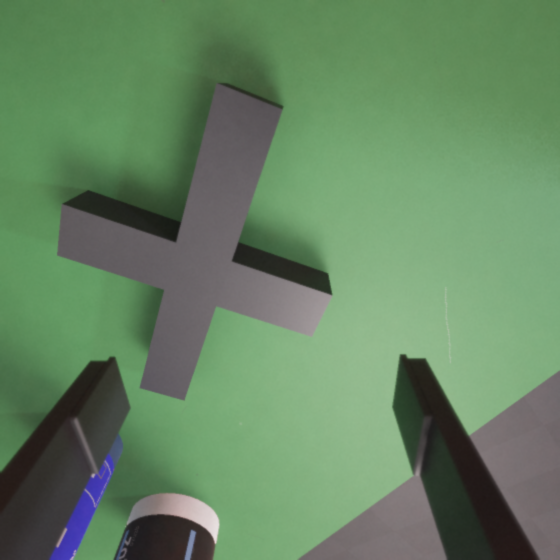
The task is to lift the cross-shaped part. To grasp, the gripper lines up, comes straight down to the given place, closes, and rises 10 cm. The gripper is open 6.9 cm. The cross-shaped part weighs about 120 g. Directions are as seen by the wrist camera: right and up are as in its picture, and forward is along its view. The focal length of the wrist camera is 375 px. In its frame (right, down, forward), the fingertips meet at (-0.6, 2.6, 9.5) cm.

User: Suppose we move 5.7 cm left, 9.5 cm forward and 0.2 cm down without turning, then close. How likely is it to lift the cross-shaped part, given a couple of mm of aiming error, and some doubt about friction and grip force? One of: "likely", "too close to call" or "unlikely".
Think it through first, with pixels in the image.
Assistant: Open fingertips: (89, 336) and (223, 334)
Their height above the table: 1.4 cm
Way in: clear.
The fingers overlap it by 0.8 cm from their tips.
Width at the pads: 3.5 cm
Once gripped, the pads press on it head-on.
Weight: about 120 g
Center of mass: (202, 265), 4.0 cm horizontally from the middle of where it's gripped
The pads can hold that.
Answer: likely
